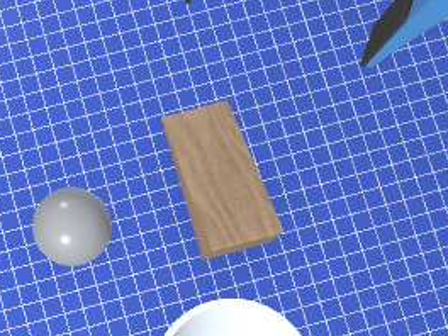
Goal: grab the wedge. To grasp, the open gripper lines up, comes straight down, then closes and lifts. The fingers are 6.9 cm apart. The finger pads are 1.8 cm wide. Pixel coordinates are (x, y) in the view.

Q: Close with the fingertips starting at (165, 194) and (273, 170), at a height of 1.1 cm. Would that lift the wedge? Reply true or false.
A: true
